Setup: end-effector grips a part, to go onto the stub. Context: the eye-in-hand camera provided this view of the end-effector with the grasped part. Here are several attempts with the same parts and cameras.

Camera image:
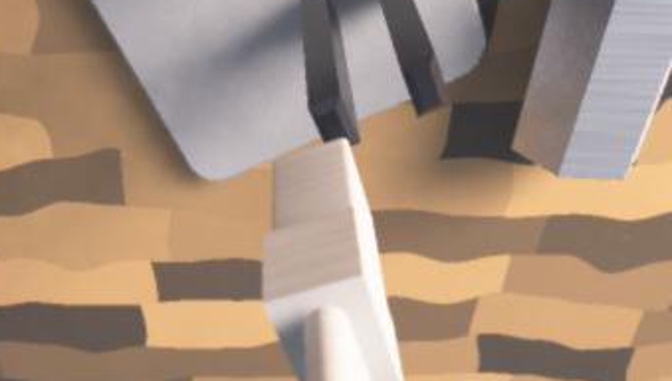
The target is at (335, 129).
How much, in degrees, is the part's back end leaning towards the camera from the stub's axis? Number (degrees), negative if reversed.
0

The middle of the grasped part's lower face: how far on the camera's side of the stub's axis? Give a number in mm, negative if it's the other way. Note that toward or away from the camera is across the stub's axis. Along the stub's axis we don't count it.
-1.3
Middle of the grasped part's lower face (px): (323, 192)
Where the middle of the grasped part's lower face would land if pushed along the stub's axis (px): (318, 140)
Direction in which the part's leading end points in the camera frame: [0.00, -0.69, 0.73]

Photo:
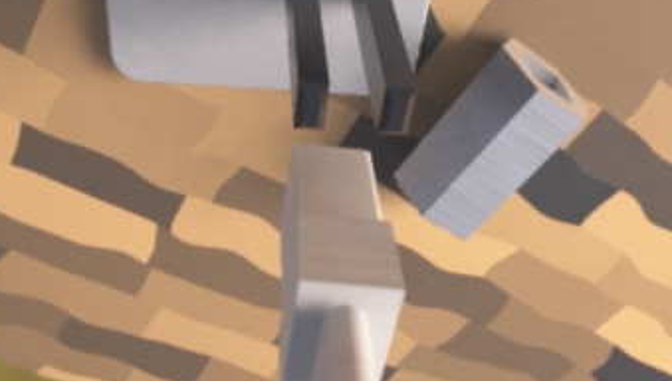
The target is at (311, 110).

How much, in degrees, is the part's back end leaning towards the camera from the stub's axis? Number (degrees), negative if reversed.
5

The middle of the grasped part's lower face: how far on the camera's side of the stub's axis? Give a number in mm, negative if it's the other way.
3.6
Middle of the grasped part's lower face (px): (323, 192)
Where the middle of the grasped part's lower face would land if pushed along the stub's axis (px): (312, 89)
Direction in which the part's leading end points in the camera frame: [0.00, -0.69, 0.73]

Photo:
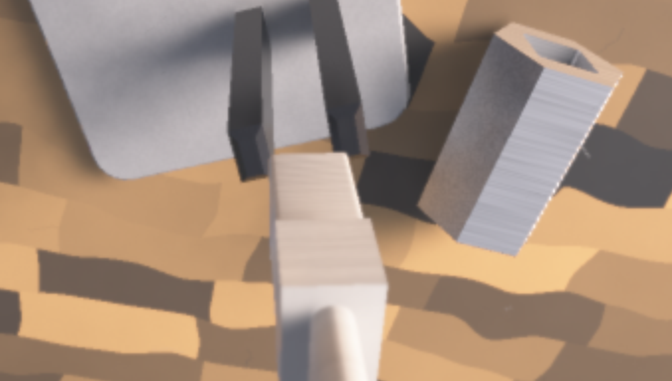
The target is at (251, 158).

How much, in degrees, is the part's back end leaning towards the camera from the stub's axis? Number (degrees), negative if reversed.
1

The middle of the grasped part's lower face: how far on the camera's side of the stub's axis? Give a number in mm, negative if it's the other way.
-1.6
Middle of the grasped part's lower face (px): (306, 199)
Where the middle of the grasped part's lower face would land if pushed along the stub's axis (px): (303, 166)
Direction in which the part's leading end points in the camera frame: [-0.04, -0.67, 0.74]

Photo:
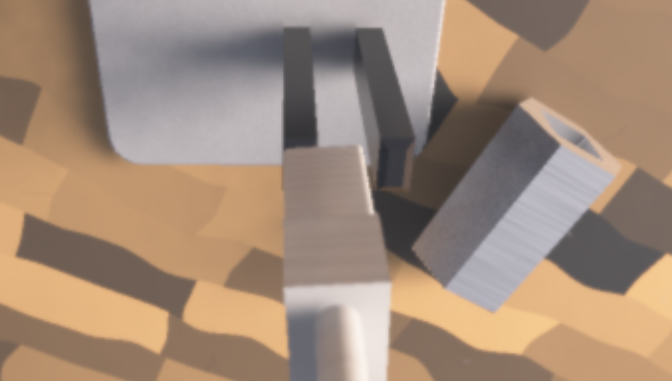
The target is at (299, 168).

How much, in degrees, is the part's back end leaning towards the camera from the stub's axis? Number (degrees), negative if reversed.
-2

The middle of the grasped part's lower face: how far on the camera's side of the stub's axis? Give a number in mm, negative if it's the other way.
1.7
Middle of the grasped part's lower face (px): (323, 192)
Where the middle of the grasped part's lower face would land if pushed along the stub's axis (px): (320, 156)
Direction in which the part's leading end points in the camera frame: [0.00, -0.69, 0.73]

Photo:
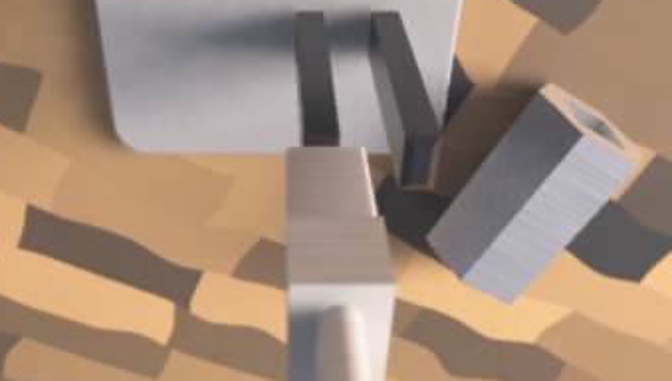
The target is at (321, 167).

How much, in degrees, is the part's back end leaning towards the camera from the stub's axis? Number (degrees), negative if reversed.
0

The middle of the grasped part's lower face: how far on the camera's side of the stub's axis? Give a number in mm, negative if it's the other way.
0.0
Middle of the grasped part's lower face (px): (323, 192)
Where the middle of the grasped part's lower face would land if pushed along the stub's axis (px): (321, 167)
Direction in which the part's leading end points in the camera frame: [0.00, -0.69, 0.73]

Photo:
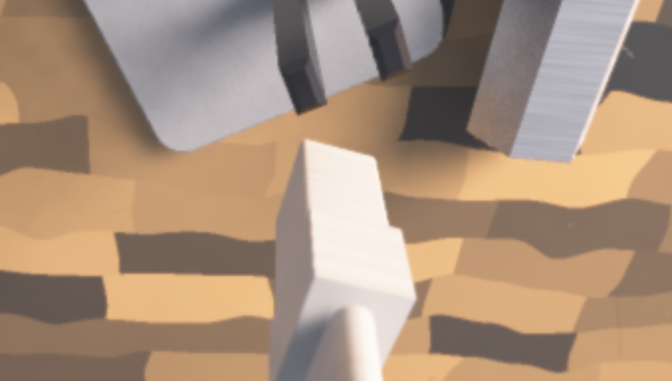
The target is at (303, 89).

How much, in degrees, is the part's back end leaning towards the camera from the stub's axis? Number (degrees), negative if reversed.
0

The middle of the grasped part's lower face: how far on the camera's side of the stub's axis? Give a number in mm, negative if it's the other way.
-4.2
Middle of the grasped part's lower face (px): (323, 192)
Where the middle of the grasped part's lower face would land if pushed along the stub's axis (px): (311, 114)
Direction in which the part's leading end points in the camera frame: [0.00, -0.69, 0.73]

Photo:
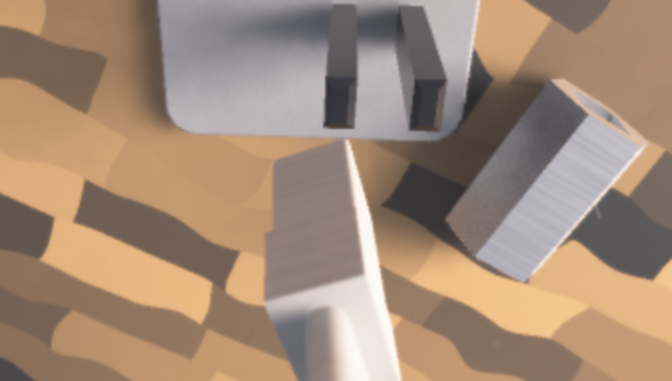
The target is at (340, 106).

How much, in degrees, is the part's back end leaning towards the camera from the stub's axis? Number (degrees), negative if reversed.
-5

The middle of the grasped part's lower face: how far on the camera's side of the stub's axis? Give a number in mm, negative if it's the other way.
-2.4
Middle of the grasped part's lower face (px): (323, 192)
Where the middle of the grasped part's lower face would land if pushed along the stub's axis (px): (328, 120)
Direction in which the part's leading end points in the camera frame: [0.00, -0.69, 0.73]

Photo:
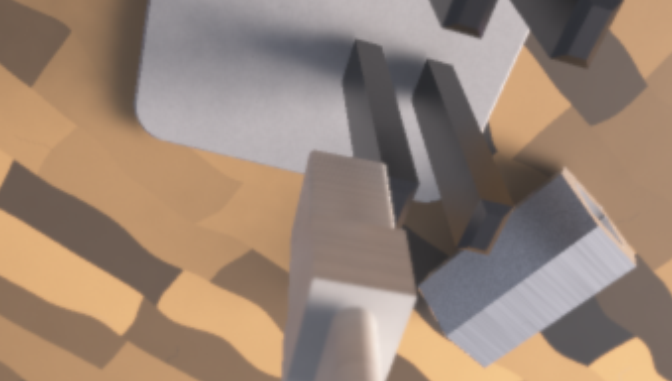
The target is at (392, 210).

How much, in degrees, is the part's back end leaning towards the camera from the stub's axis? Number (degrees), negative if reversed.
2

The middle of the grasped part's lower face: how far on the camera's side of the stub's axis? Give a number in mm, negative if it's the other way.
3.7
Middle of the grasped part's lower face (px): (336, 201)
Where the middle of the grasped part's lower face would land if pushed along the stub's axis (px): (336, 198)
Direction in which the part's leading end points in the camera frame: [0.04, -0.66, 0.75]
